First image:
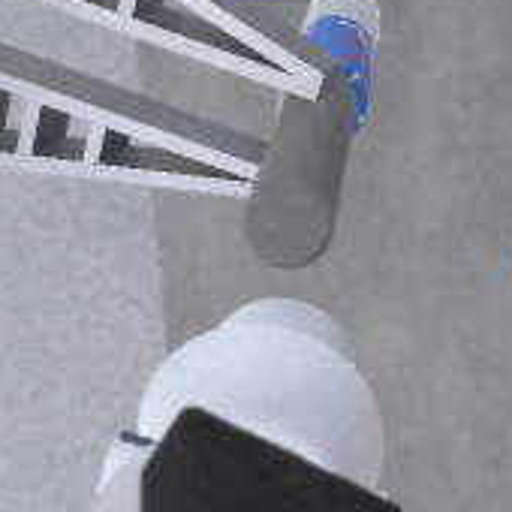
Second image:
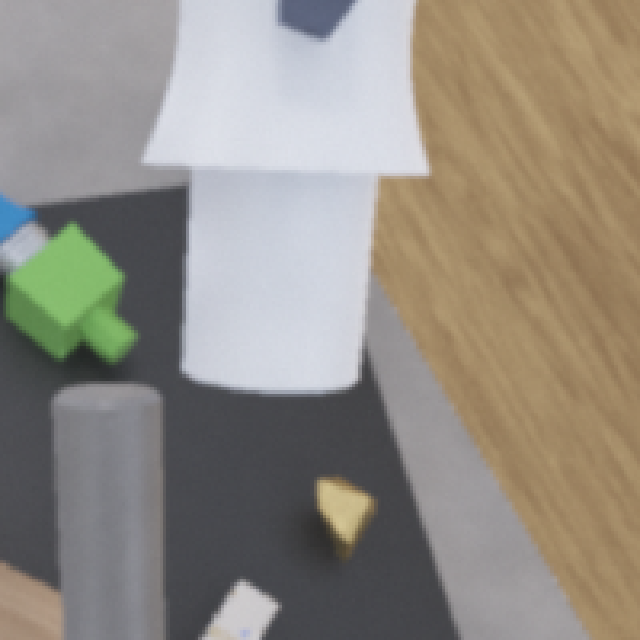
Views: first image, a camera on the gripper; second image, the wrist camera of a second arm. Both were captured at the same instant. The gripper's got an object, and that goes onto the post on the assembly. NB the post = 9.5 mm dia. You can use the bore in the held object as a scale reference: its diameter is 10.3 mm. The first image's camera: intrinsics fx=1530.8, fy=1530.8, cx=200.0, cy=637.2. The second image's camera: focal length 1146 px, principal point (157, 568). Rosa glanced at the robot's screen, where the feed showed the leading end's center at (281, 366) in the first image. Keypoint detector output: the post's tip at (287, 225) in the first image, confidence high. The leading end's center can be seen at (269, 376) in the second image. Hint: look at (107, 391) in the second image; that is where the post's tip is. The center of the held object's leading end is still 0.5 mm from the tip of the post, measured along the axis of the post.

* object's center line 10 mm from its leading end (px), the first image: (269, 407)
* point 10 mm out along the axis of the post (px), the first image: (279, 256)
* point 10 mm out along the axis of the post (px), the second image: (103, 273)
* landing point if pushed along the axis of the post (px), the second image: (269, 381)
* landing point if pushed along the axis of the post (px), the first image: (281, 365)

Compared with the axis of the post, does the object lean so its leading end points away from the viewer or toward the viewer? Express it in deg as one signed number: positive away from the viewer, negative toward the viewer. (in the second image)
+1

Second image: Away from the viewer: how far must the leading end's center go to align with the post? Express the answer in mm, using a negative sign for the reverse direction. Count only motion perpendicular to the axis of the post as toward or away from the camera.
-4

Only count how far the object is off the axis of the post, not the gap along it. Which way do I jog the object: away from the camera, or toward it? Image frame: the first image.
toward

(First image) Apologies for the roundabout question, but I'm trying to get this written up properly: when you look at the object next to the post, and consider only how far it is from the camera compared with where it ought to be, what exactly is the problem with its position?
It's too far from the camera
